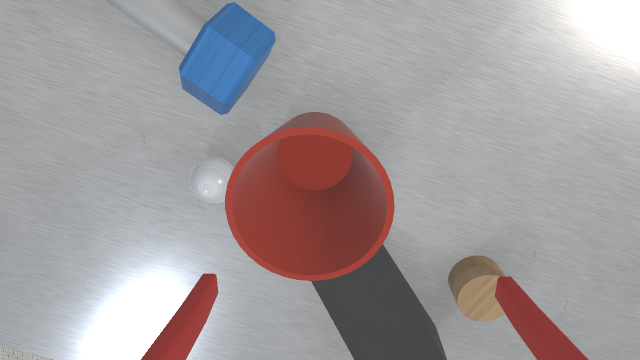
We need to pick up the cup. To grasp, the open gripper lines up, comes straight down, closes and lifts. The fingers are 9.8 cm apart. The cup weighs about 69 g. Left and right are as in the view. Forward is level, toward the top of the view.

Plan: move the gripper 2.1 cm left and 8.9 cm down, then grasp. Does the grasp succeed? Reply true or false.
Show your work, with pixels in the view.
Open fingertips: (219, 186) and (396, 188)
Their height above the table: 6.0 cm
Way in: clear.
The fingers overlap it by 2.9 cm from their tips.
Width at the pads: 7.9 cm
Once gripped, the pads press on it about 5° from head-on.
Weight: about 69 g
Center of mass: (312, 175), 0.1 cm horizontally from the middle of where it's gripped
The pads can hold that.
Answer: true

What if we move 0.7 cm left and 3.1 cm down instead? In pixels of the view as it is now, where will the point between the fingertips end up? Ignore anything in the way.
(335, 241)

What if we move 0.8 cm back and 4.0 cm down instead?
(350, 247)

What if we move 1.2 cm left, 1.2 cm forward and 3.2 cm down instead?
(323, 215)

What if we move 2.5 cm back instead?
(353, 342)
